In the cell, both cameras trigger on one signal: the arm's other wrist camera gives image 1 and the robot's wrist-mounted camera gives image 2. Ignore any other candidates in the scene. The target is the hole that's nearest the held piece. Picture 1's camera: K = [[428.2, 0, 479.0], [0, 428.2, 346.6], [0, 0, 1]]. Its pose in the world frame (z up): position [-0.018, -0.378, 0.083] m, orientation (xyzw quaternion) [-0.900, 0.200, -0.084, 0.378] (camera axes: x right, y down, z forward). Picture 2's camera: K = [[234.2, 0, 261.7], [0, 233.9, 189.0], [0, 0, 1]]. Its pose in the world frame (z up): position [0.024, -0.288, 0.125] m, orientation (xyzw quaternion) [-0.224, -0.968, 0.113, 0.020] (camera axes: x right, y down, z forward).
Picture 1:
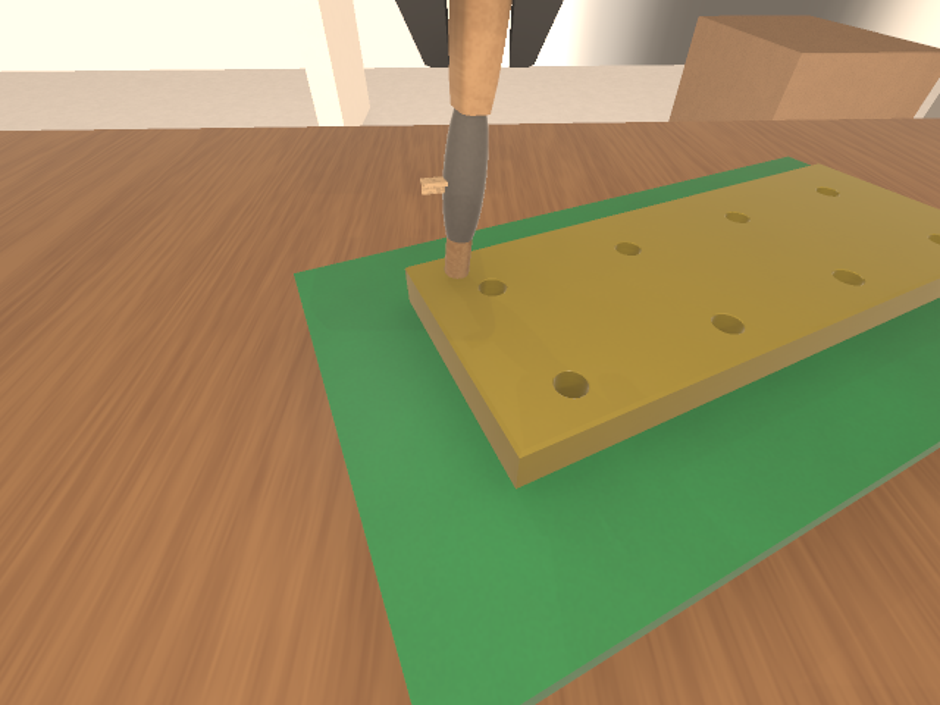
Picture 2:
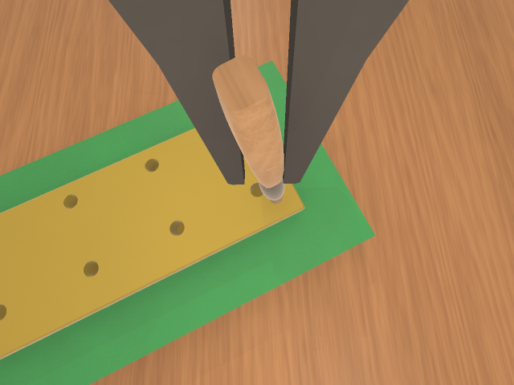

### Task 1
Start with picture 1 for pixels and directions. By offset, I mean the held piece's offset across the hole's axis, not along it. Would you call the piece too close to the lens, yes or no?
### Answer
No
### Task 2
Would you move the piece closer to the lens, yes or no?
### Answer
Yes
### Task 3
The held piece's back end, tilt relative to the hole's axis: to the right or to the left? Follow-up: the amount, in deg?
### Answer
6° right
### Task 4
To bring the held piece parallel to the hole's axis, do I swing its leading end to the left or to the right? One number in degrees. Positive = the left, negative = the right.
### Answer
-6
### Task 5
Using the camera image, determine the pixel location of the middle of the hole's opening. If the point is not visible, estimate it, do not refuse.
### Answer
(492, 286)
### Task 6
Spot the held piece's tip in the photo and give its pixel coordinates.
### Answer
(456, 271)
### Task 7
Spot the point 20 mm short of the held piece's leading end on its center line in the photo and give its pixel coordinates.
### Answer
(463, 185)
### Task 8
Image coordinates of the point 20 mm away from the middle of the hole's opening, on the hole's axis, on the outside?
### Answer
(494, 200)
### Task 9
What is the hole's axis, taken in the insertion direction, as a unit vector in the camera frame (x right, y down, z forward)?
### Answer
[0.00, 0.71, 0.70]
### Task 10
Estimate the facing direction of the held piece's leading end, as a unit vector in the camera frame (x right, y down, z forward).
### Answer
[-0.11, 0.71, 0.70]
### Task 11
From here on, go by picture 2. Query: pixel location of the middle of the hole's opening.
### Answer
(257, 189)
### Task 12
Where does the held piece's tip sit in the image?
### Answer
(276, 197)
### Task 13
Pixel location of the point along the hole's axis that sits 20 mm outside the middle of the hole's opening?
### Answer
(255, 176)
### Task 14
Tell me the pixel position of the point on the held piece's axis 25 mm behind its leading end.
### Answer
(271, 182)
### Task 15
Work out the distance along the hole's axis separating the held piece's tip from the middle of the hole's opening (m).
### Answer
0.0013
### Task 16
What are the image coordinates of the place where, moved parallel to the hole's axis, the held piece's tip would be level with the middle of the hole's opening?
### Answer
(276, 198)
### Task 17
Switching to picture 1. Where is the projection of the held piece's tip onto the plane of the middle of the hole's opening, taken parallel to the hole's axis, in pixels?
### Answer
(456, 276)
